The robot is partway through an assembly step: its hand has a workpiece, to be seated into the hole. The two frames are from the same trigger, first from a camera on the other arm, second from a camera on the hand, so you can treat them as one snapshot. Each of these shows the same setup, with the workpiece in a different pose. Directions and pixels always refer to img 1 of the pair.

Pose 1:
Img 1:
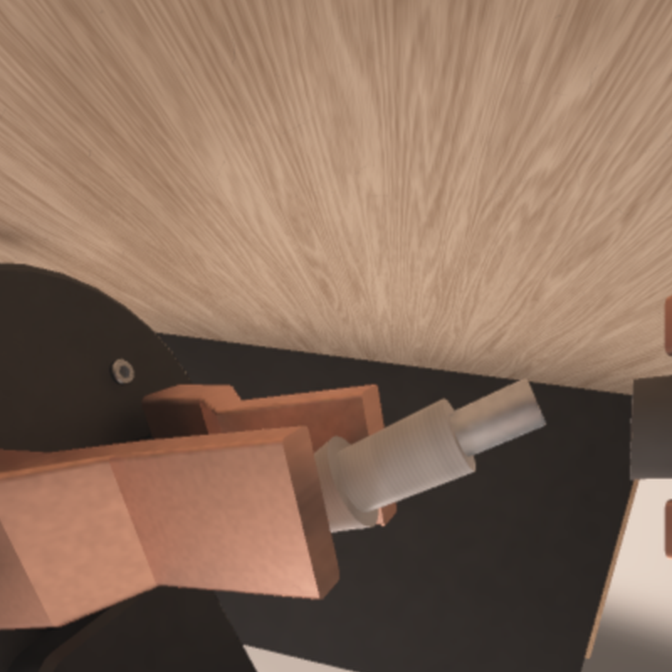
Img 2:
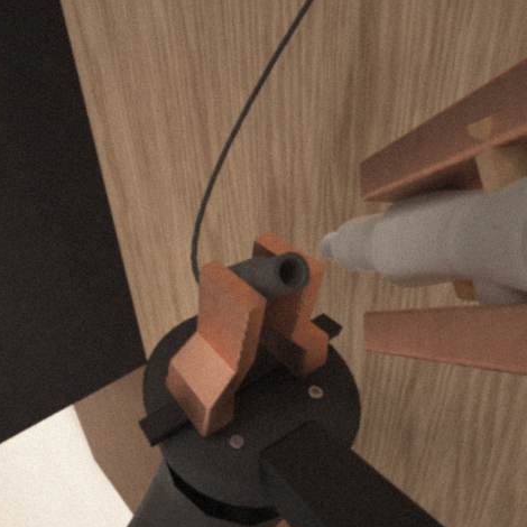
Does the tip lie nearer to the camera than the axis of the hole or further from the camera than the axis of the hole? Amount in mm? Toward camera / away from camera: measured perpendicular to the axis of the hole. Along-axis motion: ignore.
3.0 mm further

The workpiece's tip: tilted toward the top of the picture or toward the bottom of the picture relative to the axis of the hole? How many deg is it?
20.7° up
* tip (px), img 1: (536, 401)
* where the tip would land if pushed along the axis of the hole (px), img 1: (632, 392)

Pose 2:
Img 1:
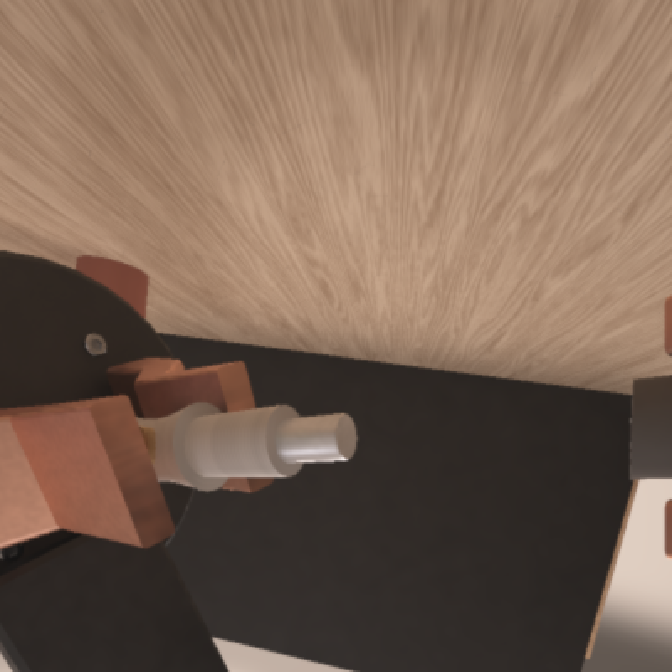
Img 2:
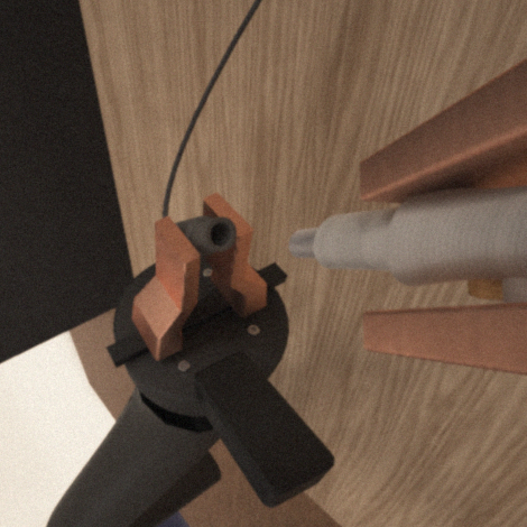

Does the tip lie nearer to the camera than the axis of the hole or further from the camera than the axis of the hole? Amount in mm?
3.9 mm nearer

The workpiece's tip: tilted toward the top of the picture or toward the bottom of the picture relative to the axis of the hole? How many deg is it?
0.0°
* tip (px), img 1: (346, 436)
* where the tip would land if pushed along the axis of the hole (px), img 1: (632, 416)

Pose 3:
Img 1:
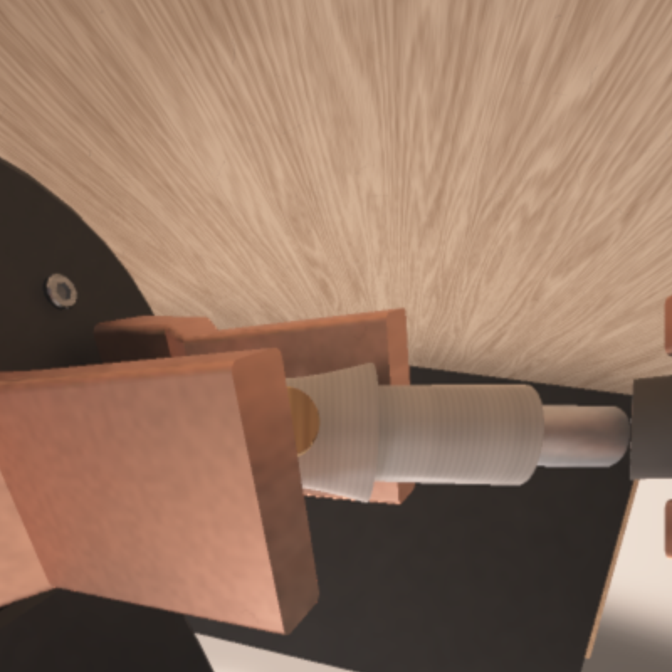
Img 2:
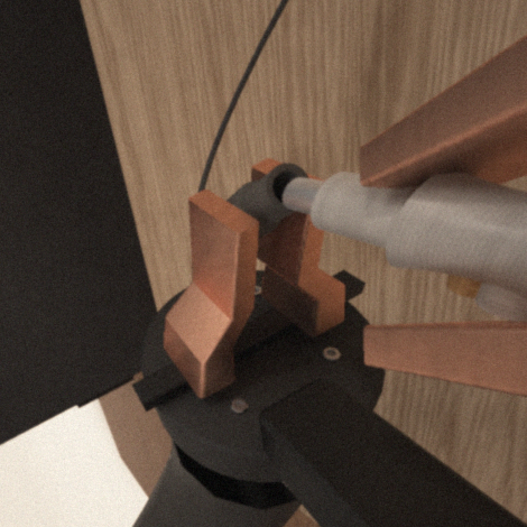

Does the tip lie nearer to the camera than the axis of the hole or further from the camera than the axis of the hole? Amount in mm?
1.7 mm nearer

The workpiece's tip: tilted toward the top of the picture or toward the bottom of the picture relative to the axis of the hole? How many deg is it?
3.9° down
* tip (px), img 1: (611, 436)
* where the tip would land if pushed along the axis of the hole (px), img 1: (631, 435)

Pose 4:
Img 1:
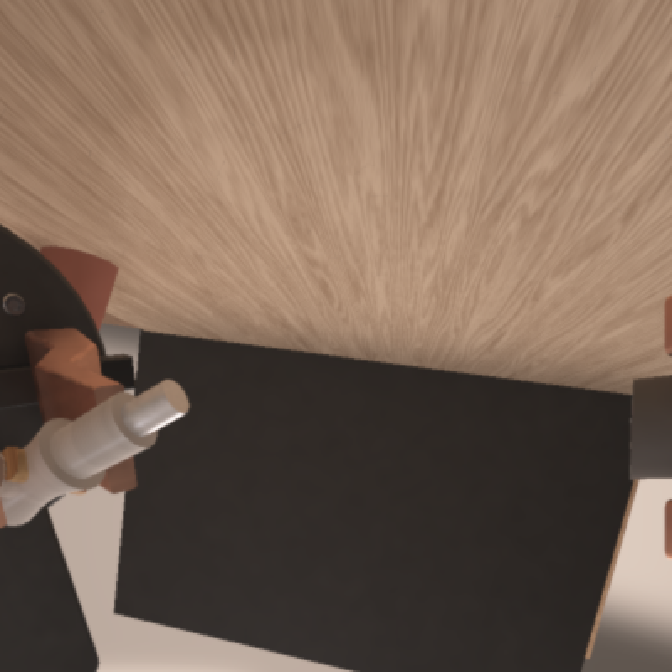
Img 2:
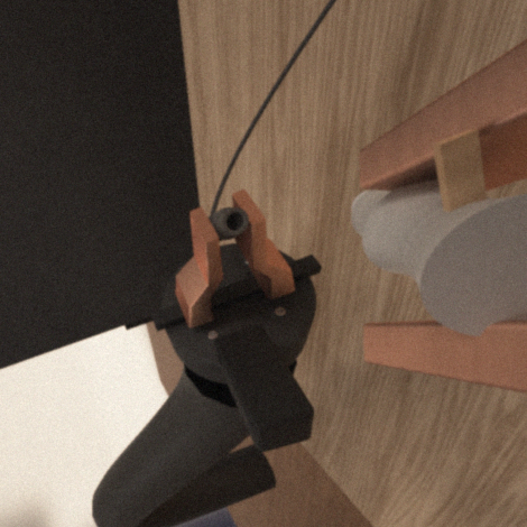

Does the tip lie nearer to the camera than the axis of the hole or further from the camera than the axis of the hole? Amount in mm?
3.2 mm nearer

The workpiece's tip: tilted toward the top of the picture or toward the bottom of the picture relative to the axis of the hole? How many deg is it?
17.9° up
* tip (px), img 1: (176, 396)
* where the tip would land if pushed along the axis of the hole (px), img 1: (636, 324)

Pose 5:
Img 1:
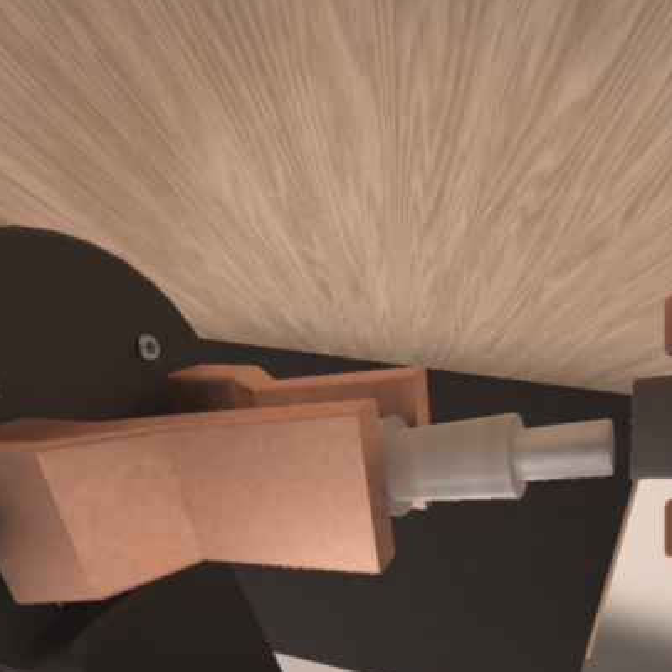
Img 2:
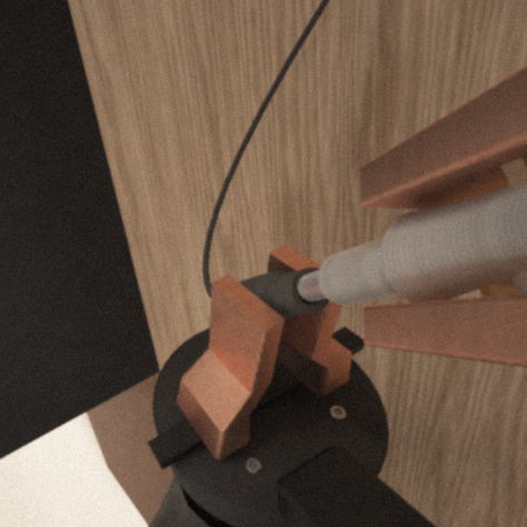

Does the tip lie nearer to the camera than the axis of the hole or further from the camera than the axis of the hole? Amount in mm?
0.8 mm further

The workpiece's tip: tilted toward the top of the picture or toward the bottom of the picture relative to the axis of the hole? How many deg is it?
3.0° up
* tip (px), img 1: (612, 447)
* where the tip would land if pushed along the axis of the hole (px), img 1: (630, 446)

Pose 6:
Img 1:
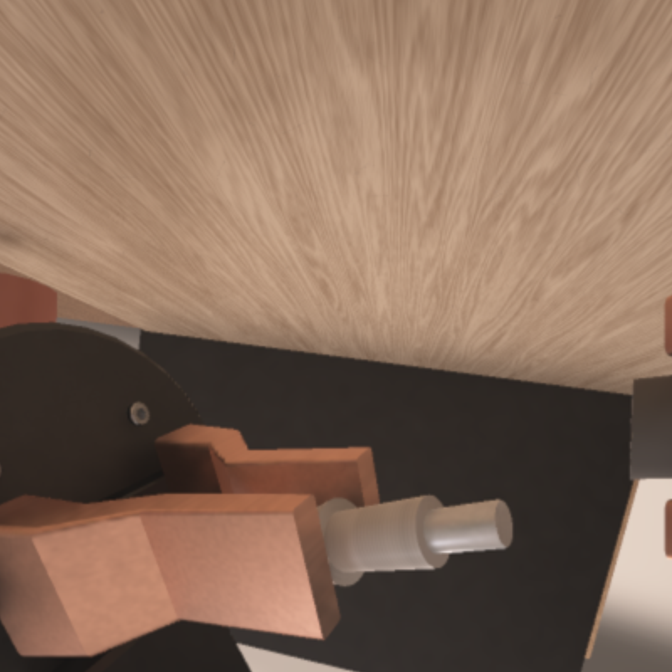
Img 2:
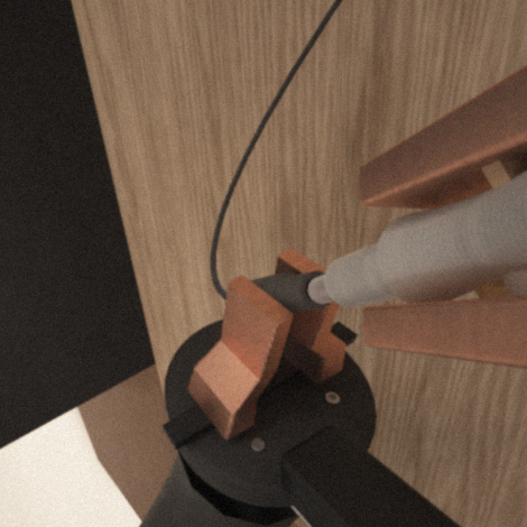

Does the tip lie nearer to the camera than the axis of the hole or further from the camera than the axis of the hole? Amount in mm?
2.4 mm further

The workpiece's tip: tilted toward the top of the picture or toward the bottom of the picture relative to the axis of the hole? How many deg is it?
9.0° up
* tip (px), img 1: (504, 523)
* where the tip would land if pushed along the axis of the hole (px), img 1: (627, 527)
